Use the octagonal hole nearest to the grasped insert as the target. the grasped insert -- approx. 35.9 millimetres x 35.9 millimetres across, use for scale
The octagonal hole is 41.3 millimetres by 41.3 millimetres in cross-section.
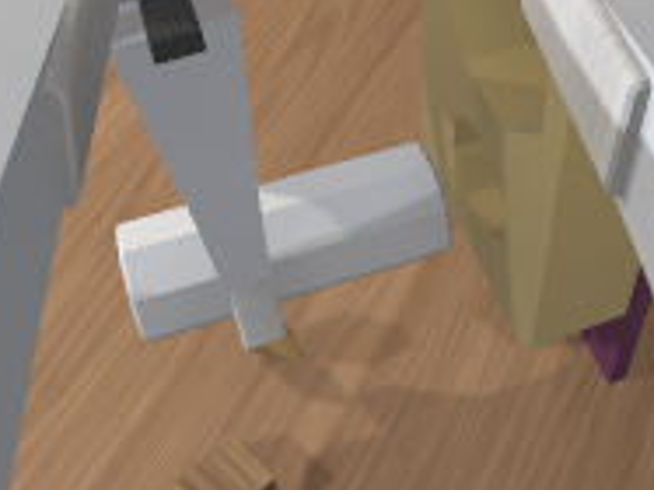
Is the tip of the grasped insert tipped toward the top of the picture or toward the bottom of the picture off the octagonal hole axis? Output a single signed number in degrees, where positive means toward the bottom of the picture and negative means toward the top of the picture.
1.4
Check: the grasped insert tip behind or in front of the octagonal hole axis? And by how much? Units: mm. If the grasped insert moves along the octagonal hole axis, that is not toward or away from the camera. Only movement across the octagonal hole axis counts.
Can't tell exactly from this view: probably between 2.0 mm in front and 17.0 mm behind. A closer look or another angle would help.
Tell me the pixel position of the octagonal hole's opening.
[478, 177]
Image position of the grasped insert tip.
[432, 196]
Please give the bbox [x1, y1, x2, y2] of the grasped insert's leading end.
[415, 145, 451, 247]
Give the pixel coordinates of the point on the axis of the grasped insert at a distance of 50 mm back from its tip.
[286, 239]
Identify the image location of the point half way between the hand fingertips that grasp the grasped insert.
[249, 286]
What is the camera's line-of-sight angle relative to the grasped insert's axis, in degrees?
77.8°
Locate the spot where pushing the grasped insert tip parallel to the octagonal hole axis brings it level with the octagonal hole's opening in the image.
[476, 182]
